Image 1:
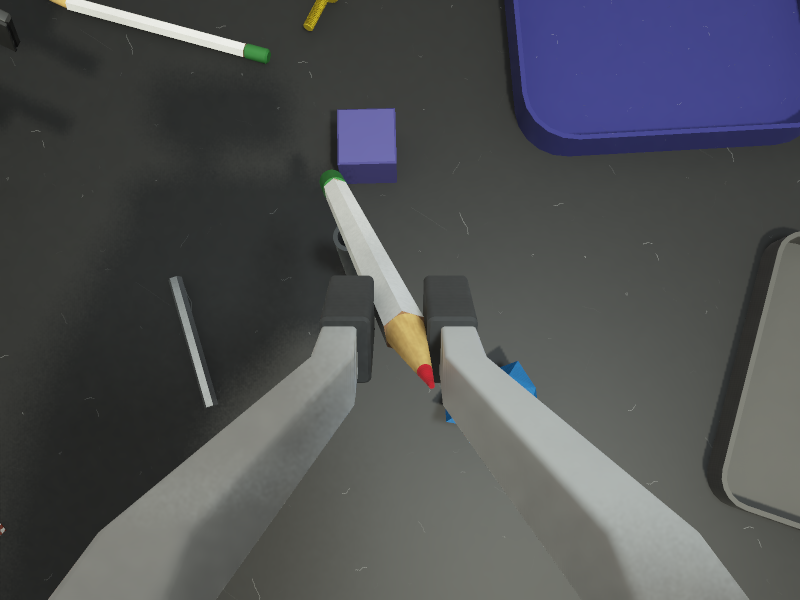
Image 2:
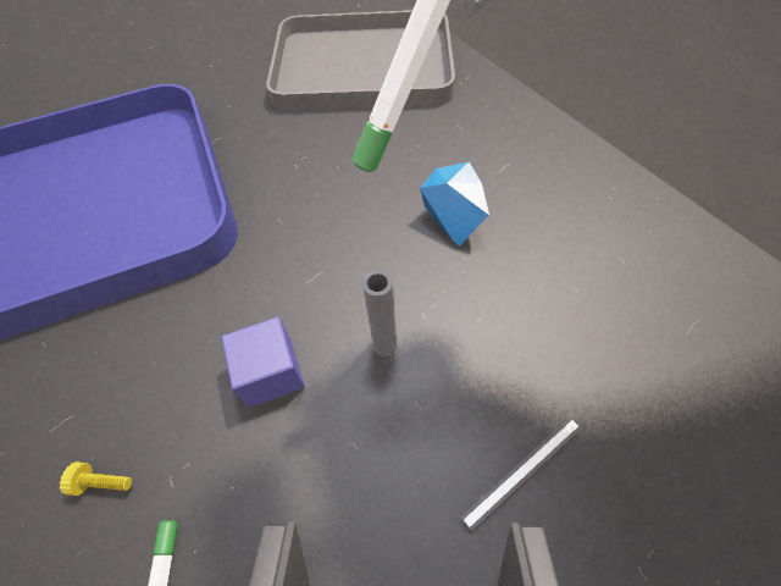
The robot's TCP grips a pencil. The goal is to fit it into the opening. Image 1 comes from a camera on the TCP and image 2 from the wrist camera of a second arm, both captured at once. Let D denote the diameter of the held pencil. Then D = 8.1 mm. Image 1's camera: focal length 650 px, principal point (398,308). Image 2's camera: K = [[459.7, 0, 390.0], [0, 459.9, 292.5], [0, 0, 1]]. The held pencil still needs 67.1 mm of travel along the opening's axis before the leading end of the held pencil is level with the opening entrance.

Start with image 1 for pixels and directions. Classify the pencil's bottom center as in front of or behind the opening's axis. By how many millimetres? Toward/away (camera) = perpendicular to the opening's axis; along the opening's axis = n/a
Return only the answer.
0.2 mm behind
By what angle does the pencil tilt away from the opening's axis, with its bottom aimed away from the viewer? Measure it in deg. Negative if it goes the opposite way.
35
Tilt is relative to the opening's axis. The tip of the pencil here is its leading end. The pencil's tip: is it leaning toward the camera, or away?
away
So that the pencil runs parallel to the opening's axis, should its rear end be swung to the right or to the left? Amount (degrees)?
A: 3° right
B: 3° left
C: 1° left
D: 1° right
B
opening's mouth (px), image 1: (348,236)
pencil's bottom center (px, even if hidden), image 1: (331,181)
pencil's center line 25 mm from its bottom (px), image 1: (340,199)
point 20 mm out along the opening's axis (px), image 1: (344,223)
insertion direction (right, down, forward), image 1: [0.00, 0.17, 0.99]
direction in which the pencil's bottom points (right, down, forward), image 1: [-0.20, -0.39, 0.90]
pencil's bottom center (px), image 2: (363,166)
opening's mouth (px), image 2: (377,282)
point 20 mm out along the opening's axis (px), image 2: (374,255)
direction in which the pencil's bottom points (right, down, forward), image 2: [-0.41, 0.75, 0.53]
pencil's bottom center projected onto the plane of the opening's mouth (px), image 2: (377,283)
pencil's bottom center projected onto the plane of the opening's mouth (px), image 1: (347,236)
